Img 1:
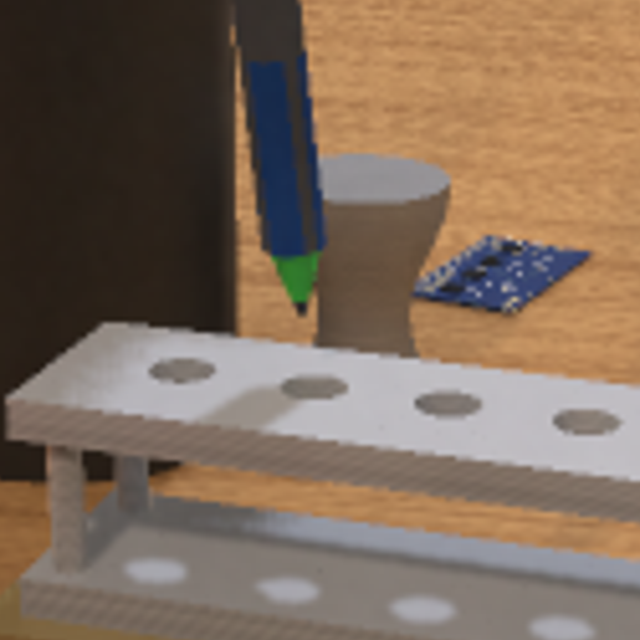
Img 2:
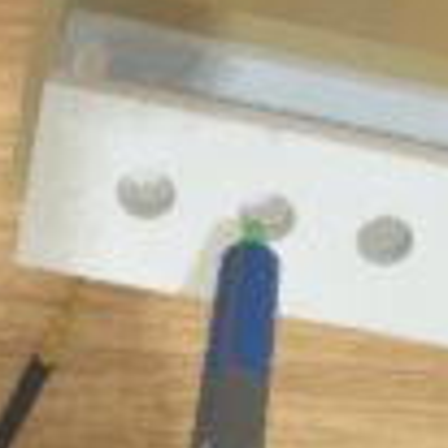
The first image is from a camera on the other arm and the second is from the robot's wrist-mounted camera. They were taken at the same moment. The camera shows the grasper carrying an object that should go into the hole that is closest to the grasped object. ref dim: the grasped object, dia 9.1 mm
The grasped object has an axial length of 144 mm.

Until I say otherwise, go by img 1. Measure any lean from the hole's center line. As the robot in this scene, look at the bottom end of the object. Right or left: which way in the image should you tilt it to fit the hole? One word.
left
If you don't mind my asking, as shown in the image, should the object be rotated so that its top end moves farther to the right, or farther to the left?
Its top end should move 5° farther to the right.
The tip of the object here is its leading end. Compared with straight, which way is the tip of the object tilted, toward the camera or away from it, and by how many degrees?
Away from the camera, 4°
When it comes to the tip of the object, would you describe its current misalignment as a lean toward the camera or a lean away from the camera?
Away
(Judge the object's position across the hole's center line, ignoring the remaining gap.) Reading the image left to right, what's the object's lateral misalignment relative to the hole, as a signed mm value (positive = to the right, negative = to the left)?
-1.5 mm
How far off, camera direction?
4.2 mm too far from the camera.
